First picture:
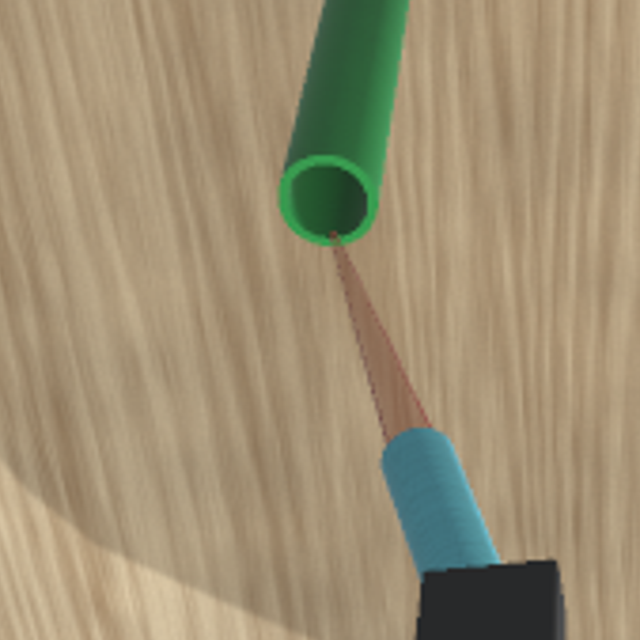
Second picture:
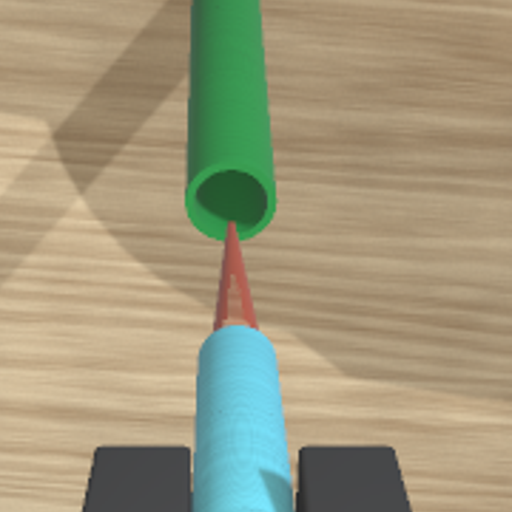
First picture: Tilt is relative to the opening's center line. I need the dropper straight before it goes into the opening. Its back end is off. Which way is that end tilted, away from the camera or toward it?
Toward the camera.
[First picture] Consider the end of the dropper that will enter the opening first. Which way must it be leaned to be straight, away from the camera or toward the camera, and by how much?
Toward the camera, 6°
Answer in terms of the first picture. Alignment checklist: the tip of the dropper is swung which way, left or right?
left
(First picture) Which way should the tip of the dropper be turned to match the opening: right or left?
Right
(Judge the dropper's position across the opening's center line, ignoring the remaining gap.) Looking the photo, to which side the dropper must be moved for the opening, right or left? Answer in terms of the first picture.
Left
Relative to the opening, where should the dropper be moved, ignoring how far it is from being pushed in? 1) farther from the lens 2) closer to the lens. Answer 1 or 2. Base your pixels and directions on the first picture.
1
